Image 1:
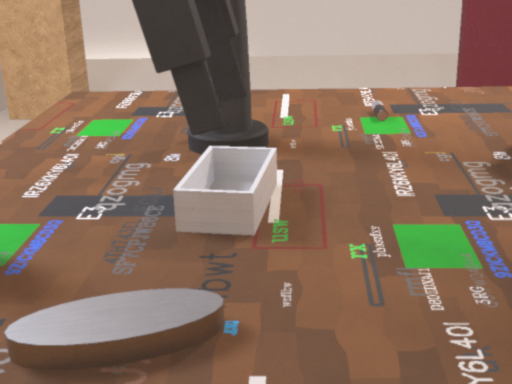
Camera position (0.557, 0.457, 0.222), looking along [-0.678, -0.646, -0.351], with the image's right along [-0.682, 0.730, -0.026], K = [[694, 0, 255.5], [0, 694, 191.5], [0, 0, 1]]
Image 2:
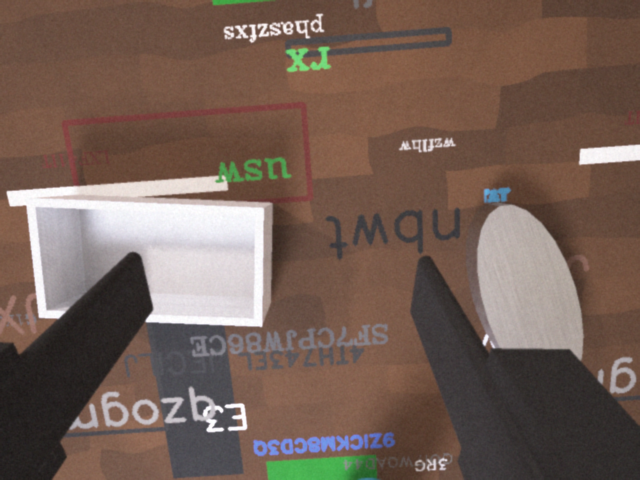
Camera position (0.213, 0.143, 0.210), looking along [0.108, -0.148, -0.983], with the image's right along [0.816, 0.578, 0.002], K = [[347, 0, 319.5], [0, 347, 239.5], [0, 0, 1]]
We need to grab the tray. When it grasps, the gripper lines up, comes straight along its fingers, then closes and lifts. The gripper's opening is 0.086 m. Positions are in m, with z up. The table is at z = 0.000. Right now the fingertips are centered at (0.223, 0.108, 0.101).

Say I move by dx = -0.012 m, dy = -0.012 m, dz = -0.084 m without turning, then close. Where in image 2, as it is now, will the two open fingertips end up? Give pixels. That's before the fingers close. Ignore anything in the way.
(190, 242) and (342, 244)

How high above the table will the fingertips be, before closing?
0.017 m

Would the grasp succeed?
Yes.

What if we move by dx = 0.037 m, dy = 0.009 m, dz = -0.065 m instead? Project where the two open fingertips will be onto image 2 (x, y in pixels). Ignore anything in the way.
(280, 270) and (446, 272)

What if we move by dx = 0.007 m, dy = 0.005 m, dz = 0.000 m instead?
(176, 280) and (440, 284)

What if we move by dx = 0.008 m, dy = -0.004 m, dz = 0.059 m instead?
(4, 434) and (531, 439)

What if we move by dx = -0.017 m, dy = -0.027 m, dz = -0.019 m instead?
(100, 298) and (323, 301)

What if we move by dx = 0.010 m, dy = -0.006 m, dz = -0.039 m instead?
(204, 277) and (398, 280)

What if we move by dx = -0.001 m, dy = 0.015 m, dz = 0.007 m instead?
(160, 247) and (446, 251)
